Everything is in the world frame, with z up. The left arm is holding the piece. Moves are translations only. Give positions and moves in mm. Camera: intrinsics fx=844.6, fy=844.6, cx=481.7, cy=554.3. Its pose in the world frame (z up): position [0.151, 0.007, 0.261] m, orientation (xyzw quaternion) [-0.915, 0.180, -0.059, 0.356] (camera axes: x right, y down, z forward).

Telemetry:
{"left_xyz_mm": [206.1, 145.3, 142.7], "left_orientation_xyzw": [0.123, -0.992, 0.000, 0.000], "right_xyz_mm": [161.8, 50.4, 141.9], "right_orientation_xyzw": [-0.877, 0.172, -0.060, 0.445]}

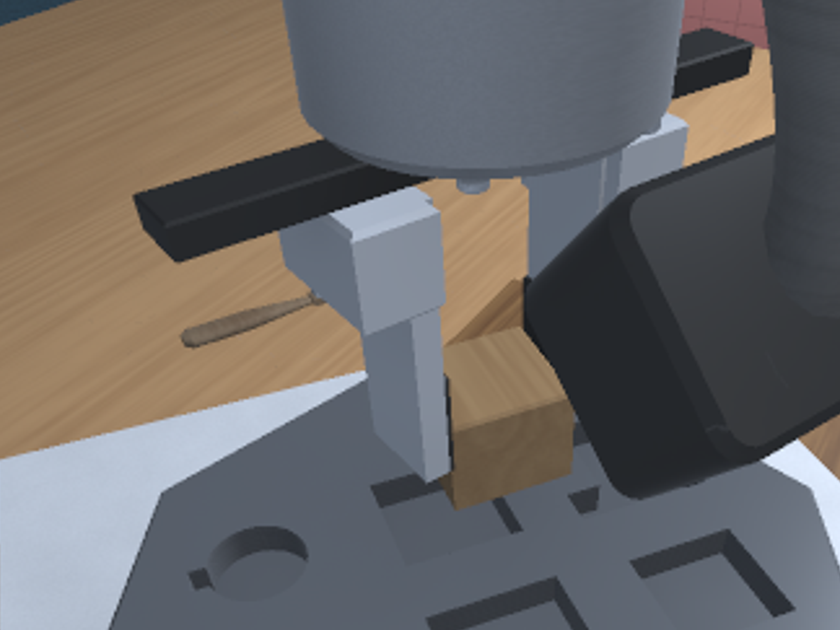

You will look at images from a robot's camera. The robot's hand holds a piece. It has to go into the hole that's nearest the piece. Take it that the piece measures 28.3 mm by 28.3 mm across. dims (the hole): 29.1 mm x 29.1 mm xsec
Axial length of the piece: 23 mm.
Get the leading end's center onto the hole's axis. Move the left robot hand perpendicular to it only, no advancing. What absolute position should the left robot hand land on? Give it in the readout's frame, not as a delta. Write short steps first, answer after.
Now at [206.1, 145.3, 142.7]
Move by [-12.1, 0.3, 0.0]
x: 206.1 - 12.1 = 194.0
y: 145.3 + 0.3 = 145.6
z: 142.7 + 0.0 = 142.7
Answer: [194.0, 145.6, 142.7]
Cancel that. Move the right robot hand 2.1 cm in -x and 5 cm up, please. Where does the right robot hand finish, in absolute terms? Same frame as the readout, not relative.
[140.8, 50.4, 191.9]
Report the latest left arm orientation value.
[0.123, -0.992, 0.000, 0.000]
